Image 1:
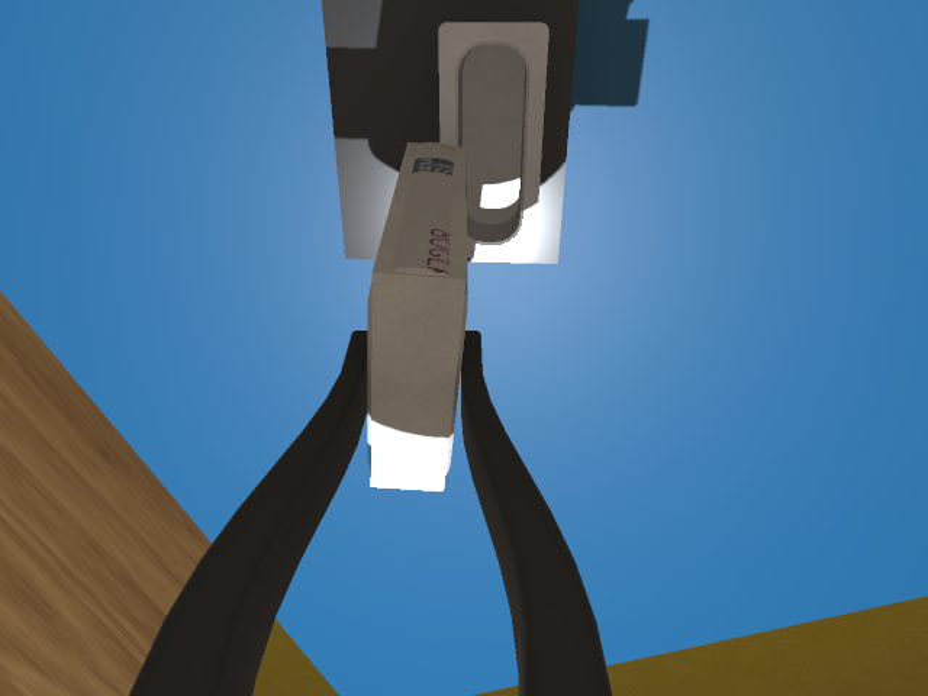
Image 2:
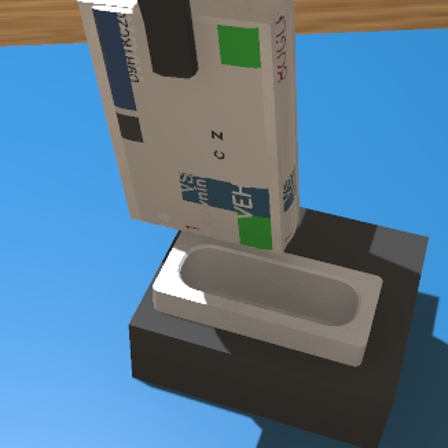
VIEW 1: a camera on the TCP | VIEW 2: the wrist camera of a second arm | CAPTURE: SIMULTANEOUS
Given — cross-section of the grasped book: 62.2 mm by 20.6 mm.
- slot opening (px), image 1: (490, 151)
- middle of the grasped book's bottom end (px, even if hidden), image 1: (430, 231)
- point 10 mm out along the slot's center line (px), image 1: (490, 156)
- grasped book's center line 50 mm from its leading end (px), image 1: (422, 303)
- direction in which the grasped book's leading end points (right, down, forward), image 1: [0.00, -0.57, 0.82]
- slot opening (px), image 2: (268, 283)
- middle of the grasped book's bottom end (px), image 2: (214, 219)
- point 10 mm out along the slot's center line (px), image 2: (270, 263)
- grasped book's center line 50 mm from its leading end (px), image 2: (199, 109)
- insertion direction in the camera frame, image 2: [0.01, 0.69, 0.72]
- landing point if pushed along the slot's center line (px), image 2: (214, 228)
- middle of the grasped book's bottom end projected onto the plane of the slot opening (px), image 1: (432, 227)
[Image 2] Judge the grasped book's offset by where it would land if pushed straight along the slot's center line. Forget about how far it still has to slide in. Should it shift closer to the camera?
Yes
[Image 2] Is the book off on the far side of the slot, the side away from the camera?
Yes
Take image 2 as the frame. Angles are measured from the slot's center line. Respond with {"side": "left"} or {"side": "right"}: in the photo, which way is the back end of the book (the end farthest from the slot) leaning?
{"side": "left"}
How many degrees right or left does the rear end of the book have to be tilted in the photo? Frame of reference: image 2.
7° right.
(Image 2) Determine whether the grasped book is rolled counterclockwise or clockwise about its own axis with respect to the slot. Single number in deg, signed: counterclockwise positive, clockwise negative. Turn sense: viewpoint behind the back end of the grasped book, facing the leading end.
-5
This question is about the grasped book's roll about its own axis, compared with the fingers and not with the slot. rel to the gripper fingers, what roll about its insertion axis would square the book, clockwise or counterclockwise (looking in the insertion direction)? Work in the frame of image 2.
counterclockwise
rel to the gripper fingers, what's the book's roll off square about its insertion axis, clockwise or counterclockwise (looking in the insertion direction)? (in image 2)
clockwise
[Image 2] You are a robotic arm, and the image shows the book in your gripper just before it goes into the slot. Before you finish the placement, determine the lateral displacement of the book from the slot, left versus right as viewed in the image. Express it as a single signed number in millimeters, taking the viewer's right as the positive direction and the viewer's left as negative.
-21.2 mm
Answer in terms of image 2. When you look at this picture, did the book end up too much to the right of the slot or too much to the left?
left
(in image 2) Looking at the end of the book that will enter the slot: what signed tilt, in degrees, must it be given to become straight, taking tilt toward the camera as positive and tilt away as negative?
2°
